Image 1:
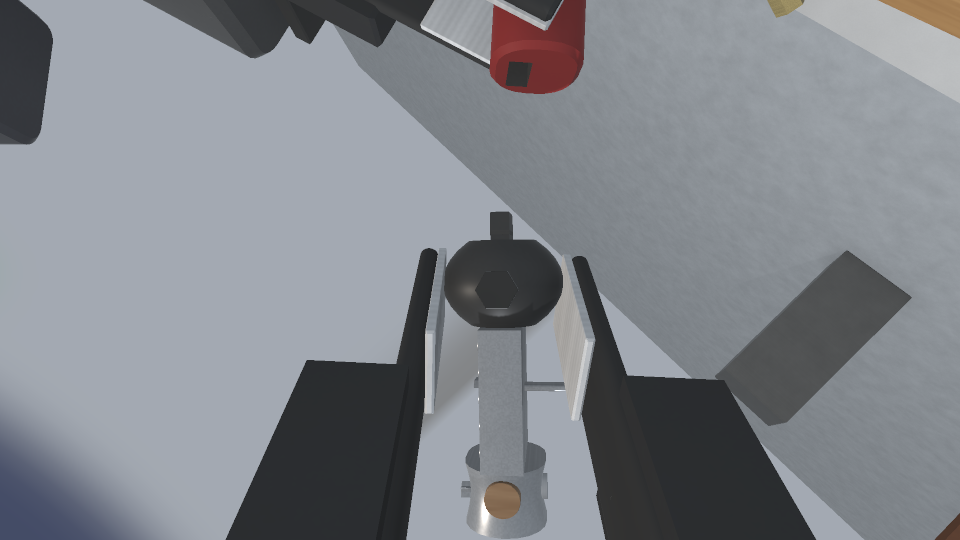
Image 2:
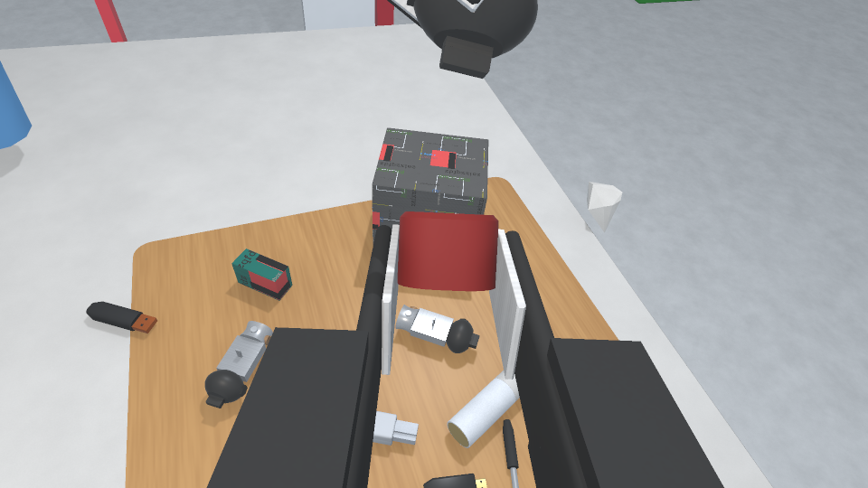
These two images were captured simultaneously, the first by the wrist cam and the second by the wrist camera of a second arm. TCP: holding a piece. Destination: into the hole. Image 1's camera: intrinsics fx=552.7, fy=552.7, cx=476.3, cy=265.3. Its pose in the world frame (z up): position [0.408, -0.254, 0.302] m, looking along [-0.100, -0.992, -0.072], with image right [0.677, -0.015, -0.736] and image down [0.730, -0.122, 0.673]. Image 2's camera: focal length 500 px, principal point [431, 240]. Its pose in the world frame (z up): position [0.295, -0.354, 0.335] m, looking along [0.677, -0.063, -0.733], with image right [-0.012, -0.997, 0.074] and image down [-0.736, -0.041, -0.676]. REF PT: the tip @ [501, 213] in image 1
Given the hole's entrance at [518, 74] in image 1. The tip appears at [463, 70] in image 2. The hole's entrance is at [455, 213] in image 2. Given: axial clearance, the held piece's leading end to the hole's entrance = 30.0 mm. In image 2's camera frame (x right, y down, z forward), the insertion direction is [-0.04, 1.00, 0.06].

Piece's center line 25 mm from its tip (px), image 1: [503, 335]
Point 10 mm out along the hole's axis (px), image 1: [516, 120]
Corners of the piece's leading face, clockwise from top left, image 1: [490, 211], [508, 211], [512, 215], [495, 215]
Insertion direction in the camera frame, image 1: [0.06, -0.99, 0.12]
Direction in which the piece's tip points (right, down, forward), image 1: [-0.02, -1.00, -0.01]
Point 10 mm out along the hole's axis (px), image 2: [457, 167]
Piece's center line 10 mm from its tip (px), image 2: [471, 24]
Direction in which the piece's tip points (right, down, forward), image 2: [-0.17, 0.98, -0.03]
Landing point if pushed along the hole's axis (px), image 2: [456, 213]
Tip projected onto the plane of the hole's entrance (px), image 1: [509, 74]

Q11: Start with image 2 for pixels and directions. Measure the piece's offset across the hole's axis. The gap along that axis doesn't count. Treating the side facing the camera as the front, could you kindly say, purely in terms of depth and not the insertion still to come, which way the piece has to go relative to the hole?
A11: Toward the back

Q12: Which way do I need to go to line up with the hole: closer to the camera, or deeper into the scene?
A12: Deeper into the scene.

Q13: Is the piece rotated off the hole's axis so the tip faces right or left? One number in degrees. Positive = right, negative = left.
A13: -7.2

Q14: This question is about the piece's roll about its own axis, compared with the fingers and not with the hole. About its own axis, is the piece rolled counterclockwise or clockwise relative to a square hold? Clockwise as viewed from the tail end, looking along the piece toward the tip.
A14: Counterclockwise

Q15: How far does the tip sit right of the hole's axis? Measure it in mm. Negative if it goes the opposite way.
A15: 0.3

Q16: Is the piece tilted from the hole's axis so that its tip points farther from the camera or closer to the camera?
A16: Closer

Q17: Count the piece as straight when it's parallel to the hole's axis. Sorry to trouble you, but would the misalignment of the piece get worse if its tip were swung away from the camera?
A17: No

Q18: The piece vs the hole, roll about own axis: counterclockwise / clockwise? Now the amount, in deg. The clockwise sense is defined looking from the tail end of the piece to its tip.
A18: 8.5° counterclockwise

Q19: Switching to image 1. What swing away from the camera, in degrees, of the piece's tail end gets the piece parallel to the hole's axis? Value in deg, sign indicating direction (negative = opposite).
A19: -7.9

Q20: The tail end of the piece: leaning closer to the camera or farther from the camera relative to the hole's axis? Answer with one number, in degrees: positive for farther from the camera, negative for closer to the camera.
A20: 7.9

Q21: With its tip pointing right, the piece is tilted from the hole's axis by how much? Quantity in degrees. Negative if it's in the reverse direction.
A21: -4.1

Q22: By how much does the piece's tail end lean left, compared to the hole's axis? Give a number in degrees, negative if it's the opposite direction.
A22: -4.1
